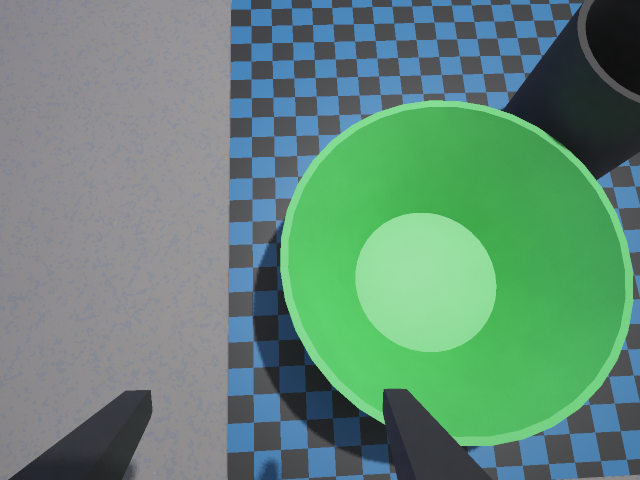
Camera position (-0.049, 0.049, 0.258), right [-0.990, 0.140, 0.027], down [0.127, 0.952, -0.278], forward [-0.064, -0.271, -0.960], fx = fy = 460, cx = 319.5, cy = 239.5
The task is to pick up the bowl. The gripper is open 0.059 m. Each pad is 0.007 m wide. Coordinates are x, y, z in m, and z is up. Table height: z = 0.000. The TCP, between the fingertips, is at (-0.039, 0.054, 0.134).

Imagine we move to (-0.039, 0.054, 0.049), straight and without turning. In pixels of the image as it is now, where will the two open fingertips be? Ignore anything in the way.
(215, 389) and (352, 388)

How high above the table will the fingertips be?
0.049 m

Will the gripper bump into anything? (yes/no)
yes
